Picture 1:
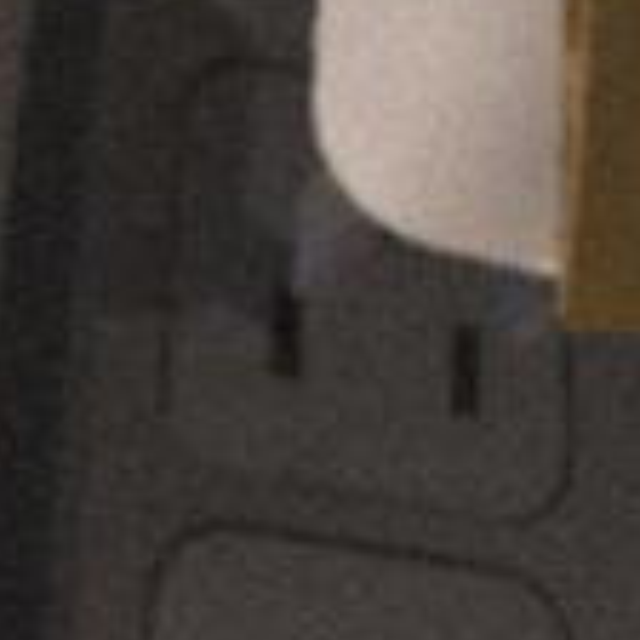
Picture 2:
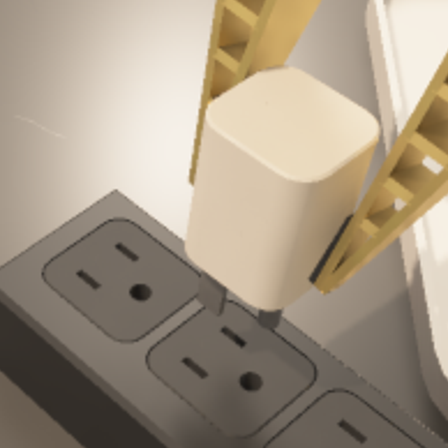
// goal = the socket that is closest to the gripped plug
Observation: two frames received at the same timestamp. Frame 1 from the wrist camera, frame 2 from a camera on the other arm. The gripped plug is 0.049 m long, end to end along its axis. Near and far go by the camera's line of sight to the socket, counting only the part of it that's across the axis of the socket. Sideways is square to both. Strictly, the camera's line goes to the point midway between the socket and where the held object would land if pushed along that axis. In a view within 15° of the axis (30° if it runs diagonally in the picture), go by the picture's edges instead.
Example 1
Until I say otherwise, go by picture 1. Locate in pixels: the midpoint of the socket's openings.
(379,282)

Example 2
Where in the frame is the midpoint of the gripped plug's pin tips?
(413,194)

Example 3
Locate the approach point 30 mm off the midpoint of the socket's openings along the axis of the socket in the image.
(617,47)

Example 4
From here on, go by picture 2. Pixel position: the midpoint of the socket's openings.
(231,365)

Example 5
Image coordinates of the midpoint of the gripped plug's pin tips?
(247,306)

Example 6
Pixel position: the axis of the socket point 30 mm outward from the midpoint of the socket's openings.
(252,276)

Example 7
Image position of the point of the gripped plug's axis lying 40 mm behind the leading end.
(283,160)

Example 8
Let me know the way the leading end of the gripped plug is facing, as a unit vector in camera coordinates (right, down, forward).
[-0.03, 0.55, 0.83]

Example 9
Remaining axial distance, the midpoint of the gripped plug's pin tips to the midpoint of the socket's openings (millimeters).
14.8 mm

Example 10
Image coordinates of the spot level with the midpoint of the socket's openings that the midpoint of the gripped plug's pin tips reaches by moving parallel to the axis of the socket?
(236,348)

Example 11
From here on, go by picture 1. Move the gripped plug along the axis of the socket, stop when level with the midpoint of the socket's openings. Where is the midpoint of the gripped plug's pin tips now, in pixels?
(315,300)

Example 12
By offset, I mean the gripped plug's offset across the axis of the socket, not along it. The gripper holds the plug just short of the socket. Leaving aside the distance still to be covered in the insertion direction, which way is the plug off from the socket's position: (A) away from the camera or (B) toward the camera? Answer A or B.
B

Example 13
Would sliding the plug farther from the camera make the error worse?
No

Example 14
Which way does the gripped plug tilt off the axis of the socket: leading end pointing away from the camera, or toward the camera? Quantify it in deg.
away, 1.8 degrees
